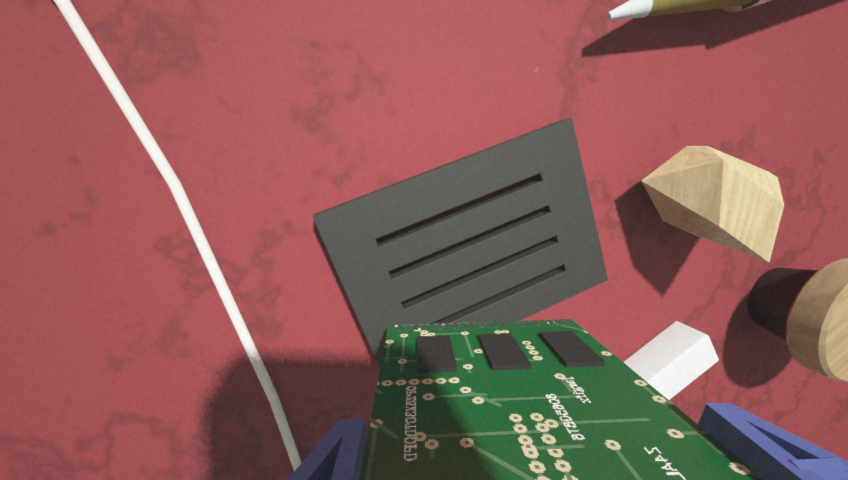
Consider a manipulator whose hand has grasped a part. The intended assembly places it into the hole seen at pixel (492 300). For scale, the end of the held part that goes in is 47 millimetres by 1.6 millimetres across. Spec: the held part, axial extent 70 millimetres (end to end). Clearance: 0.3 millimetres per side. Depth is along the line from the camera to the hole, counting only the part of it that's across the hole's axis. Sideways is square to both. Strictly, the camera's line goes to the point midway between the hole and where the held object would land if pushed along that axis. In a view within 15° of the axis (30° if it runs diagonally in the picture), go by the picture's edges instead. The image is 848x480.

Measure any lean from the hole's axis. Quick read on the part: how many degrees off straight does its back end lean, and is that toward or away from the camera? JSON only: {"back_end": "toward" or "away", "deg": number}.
{"back_end": "toward", "deg": 10}
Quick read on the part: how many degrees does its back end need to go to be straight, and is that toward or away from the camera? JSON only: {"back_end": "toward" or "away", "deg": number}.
{"back_end": "away", "deg": 10}
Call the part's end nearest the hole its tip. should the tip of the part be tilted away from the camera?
no
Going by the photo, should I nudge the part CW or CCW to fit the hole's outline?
Nudge it 19° CCW.
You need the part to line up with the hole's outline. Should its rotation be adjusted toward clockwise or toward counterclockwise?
It should be adjusted toward counterclockwise.
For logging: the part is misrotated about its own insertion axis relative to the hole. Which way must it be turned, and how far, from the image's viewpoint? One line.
counterclockwise 19 degrees
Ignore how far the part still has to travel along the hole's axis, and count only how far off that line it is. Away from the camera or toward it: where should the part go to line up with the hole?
Away from it
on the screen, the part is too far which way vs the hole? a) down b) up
a
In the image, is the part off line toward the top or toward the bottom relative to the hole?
Toward the bottom
